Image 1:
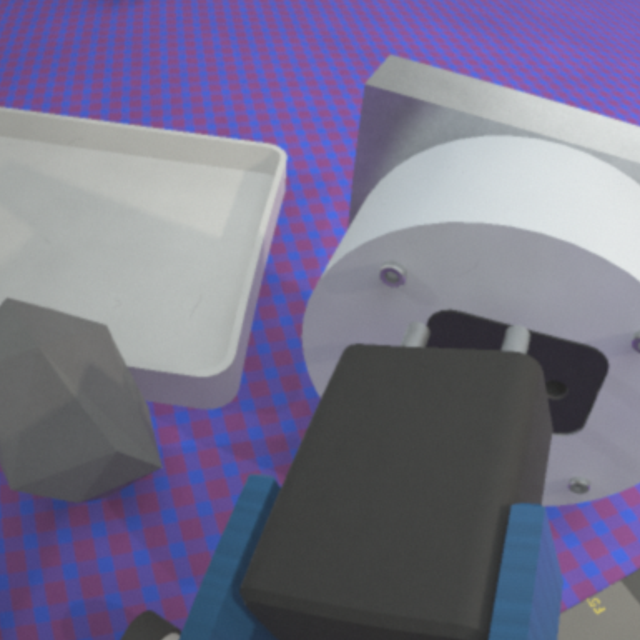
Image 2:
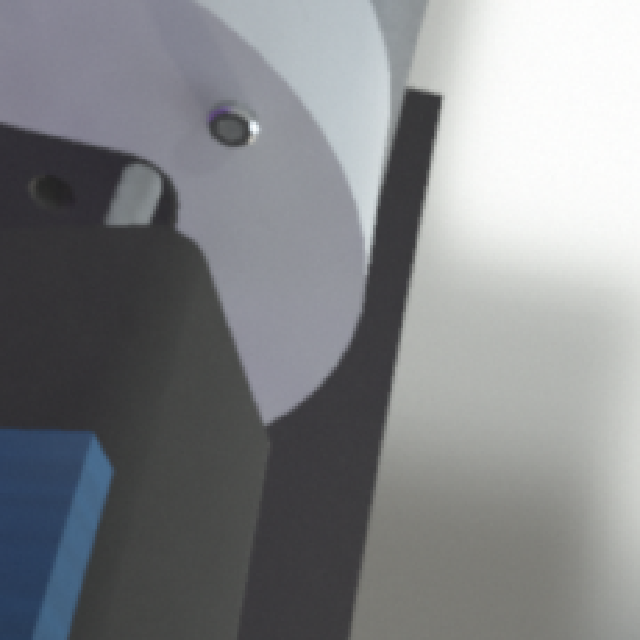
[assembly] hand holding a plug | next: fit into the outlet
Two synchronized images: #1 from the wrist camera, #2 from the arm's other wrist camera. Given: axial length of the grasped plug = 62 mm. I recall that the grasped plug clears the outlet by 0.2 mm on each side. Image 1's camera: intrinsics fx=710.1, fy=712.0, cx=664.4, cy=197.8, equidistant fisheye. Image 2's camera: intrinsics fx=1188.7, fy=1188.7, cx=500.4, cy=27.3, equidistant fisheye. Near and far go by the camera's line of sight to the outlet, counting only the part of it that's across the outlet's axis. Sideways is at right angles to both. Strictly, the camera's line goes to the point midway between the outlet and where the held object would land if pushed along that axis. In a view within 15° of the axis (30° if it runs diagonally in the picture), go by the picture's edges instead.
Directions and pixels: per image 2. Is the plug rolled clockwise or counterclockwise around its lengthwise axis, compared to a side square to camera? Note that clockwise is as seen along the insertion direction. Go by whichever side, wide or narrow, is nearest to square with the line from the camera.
counterclockwise
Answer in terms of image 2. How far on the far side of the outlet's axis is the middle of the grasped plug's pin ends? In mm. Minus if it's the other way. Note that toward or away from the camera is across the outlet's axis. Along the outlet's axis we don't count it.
-12.8
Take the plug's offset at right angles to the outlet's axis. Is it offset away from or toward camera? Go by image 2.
Toward
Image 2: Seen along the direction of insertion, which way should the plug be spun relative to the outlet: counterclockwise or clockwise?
It should be spun clockwise.
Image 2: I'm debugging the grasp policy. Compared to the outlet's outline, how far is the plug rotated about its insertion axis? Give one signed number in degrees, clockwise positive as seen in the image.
-19°
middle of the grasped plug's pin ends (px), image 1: [467, 330]
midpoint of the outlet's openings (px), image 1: [508, 378]
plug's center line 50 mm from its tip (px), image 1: [396, 574]
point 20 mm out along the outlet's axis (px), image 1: [493, 457]
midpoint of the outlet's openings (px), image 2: [52, 253]
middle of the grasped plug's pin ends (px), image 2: [166, 246]
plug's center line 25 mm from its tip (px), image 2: [110, 422]
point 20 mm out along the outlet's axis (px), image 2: [0, 381]
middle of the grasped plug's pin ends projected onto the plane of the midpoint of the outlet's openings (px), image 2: [174, 220]
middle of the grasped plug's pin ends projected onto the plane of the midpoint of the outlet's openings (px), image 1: [472, 315]
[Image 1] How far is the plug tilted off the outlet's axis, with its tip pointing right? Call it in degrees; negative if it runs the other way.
1
